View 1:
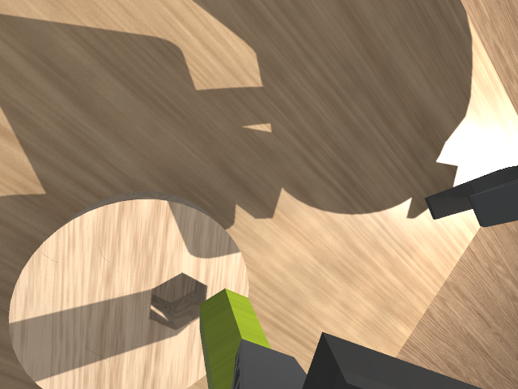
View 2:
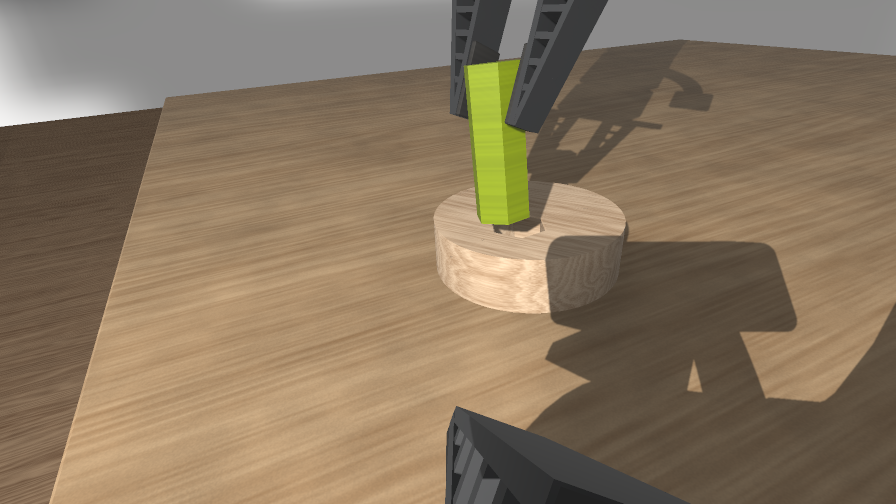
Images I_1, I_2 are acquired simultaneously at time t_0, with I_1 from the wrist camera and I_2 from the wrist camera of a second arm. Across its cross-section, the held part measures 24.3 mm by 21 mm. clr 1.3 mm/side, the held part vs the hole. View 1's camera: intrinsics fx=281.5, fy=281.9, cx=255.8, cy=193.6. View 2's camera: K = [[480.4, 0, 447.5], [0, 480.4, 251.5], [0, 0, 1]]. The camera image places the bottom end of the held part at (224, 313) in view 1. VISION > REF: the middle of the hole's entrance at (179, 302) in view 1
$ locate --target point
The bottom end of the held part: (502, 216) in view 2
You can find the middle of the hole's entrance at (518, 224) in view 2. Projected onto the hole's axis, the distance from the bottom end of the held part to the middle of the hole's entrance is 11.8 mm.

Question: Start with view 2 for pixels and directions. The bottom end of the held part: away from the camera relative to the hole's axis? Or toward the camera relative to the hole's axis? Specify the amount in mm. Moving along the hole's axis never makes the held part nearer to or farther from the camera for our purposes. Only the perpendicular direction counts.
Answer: toward, 16.3 mm

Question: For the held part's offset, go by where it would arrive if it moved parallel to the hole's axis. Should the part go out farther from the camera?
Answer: Yes

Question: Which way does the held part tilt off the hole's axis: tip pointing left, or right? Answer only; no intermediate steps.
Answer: right

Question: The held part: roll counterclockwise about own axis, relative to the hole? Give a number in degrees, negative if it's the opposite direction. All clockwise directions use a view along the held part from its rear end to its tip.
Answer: 6

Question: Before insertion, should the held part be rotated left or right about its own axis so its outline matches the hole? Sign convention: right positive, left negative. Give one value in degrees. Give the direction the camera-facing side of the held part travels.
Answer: -6

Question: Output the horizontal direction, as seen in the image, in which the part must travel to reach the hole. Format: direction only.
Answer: right

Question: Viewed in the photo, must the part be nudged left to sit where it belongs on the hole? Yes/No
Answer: No

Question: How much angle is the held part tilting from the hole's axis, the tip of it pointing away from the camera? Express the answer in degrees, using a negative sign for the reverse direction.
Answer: -6

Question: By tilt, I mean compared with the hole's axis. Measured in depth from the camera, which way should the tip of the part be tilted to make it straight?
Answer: Away from the camera
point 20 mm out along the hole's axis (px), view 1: (184, 328)
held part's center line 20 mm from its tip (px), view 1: (234, 347)
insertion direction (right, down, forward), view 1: [-0.36, -0.13, 0.92]
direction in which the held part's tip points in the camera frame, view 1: [-0.29, -0.24, 0.93]
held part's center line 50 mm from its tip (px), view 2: (494, 98)
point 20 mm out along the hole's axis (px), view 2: (519, 185)
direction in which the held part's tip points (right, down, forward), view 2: [0.11, 0.92, 0.37]
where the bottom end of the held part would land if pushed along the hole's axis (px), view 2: (502, 240)
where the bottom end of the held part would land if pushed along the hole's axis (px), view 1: (217, 300)

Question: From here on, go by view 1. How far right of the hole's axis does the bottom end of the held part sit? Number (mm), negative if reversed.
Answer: 16.3

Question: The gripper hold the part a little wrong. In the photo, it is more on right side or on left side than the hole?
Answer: Right side
